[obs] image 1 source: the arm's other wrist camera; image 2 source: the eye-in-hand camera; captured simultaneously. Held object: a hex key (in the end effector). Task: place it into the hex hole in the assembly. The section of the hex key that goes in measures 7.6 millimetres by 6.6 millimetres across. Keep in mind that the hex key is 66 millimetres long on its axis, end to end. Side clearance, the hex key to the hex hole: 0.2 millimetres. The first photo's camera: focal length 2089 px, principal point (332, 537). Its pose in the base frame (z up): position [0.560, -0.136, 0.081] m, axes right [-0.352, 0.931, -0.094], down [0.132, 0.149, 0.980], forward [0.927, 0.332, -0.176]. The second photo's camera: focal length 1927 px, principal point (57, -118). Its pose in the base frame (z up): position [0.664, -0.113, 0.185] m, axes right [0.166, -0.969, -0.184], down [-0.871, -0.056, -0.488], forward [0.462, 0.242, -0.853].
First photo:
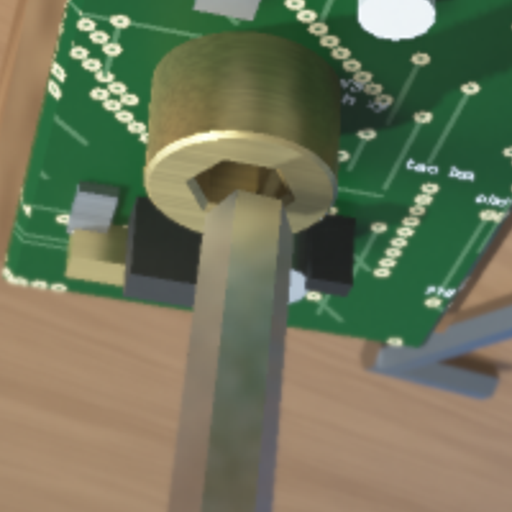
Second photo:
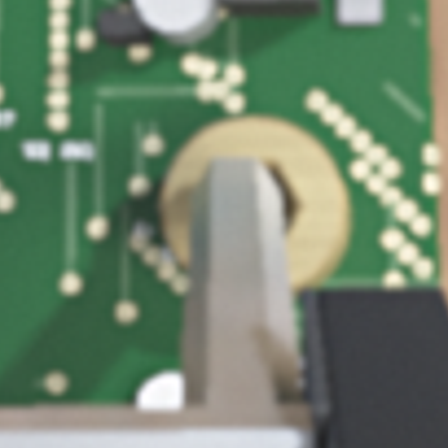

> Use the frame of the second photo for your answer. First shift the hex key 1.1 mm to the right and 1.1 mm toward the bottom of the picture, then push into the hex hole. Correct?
Not yet. Swing the hex key's tail end 5 degrees to the left and 21 degrees toward the top of the picture, pivoting on its tip. Then make that move, and slide it straight in.
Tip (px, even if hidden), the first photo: (250, 222)
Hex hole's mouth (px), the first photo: (240, 191)
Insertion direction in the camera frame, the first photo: [0.03, -0.92, 0.40]
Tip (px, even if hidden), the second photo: (235, 191)
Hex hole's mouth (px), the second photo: (251, 206)
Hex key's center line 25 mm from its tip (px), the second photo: (237, 276)
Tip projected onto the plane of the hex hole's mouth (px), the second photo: (238, 194)
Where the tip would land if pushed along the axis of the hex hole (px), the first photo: (251, 200)
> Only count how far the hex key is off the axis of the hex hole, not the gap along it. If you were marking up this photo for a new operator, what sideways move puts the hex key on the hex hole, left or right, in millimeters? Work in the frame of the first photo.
Left, 0.9 mm
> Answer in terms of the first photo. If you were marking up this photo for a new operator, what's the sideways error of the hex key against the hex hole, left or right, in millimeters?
Right, 0.9 mm
